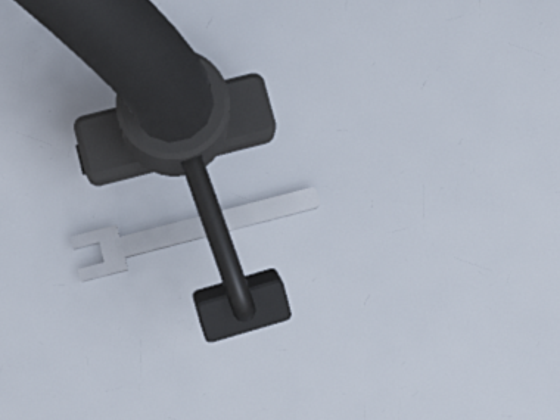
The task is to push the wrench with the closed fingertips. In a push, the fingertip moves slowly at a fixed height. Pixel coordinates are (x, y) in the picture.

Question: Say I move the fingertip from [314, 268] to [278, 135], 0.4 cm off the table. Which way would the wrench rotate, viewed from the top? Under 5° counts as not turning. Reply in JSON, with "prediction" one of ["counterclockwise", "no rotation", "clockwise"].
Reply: {"prediction": "counterclockwise"}
